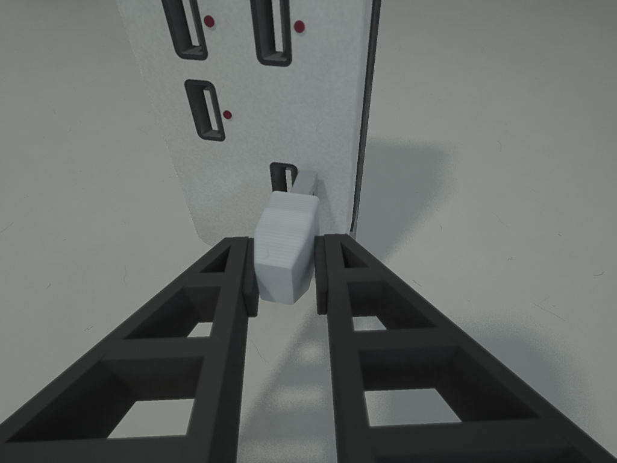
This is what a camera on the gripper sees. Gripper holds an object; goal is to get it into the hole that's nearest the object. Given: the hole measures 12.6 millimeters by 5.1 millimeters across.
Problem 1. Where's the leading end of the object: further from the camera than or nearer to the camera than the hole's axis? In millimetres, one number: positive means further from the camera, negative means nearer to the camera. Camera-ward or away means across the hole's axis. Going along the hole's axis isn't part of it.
-4

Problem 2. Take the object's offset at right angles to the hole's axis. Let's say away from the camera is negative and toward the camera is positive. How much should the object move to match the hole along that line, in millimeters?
-4 mm

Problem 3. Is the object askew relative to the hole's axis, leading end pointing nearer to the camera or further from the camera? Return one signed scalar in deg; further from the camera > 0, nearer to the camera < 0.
1

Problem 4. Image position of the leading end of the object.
[309, 190]

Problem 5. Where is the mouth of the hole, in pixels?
[285, 186]

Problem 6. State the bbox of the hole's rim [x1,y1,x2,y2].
[273, 165, 295, 206]

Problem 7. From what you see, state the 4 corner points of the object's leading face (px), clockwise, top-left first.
[299, 168], [317, 170], [317, 209], [301, 207]

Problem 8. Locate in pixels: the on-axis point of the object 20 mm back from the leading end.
[288, 247]

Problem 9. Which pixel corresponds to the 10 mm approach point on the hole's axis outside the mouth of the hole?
[274, 212]

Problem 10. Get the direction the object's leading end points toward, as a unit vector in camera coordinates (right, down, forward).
[0.20, -0.68, 0.70]

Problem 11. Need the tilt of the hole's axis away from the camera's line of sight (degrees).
42

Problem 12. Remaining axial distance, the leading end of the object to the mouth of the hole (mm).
2 mm

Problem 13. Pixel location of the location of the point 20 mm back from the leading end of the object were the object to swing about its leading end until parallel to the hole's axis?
[288, 248]

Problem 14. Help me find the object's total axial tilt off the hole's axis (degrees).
1
